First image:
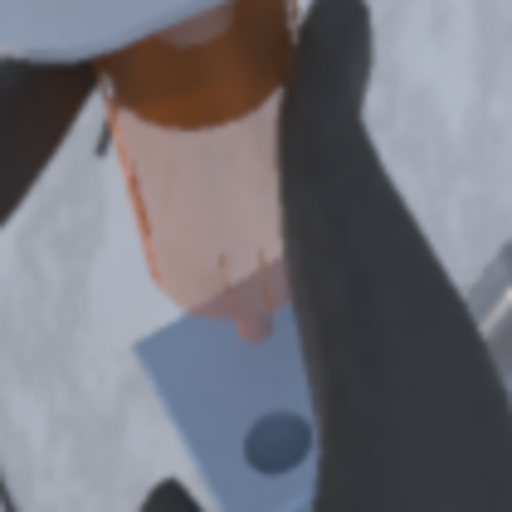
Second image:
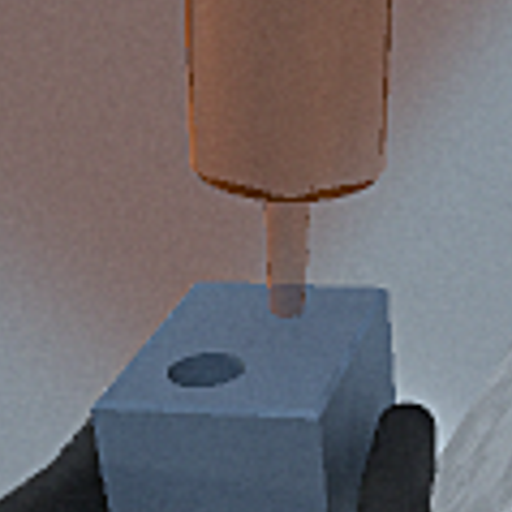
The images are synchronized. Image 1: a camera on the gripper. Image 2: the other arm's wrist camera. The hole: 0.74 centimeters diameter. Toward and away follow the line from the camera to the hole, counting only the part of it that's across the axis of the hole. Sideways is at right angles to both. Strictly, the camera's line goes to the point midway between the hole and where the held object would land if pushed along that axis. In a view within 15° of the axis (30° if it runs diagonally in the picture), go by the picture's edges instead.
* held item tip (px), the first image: [256, 329]
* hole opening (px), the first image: [278, 441]
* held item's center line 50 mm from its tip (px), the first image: [195, 28]
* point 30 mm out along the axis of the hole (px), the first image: [197, 283]
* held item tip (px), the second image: [286, 308]
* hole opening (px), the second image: [206, 369]
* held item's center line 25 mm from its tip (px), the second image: [288, 81]
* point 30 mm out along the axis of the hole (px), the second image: [167, 62]
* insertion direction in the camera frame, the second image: [0.02, 0.90, 0.43]
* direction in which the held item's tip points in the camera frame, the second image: [-0.09, 0.86, 0.51]
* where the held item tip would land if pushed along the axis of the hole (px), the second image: [286, 312]
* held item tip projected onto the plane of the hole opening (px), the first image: [257, 331]
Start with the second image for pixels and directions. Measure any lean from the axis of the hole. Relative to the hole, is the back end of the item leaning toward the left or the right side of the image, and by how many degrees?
Toward the right side, 5 degrees
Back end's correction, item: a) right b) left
b
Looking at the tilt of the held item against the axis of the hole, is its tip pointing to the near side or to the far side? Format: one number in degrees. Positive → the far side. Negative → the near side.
+7
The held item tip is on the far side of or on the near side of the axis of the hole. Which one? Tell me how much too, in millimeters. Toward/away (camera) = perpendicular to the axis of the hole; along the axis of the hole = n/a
far side, 11.3 mm
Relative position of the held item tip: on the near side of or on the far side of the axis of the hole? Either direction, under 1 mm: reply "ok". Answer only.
far side
